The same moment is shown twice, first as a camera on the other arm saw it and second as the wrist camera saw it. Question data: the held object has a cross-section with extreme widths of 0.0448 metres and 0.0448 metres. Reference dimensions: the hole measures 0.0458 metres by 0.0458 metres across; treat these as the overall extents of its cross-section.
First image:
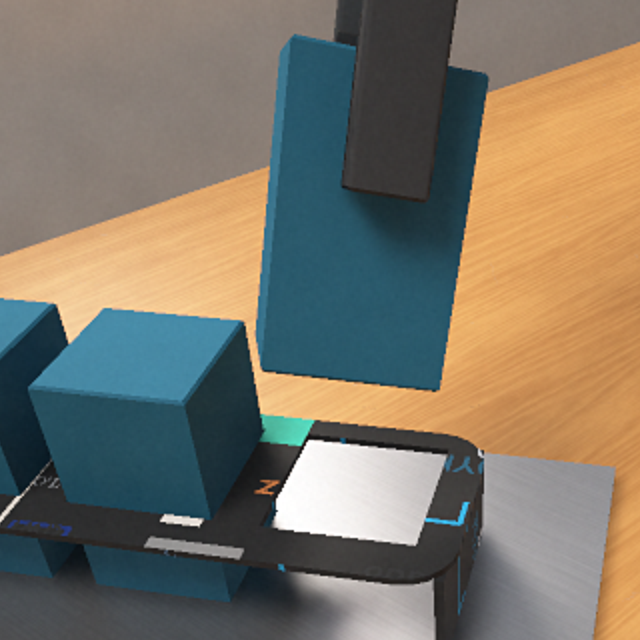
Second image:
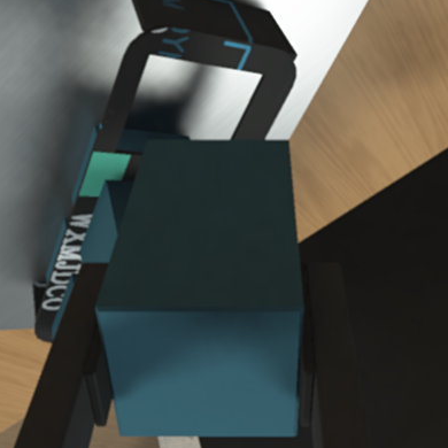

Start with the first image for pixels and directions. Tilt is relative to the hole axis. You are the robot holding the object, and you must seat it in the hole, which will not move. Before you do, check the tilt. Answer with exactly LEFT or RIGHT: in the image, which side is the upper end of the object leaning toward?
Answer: RIGHT

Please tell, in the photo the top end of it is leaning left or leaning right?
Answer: right

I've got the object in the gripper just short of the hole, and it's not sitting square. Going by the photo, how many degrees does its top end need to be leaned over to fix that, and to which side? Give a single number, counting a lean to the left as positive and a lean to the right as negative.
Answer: 13°

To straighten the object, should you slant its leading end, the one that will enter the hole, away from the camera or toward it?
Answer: away

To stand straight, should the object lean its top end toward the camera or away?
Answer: toward

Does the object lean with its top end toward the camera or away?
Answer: away

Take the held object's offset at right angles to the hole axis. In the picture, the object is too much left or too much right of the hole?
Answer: Too much left

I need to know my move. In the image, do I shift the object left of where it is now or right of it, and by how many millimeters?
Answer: Right of it, 1 mm

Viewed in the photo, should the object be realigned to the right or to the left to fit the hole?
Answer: Right
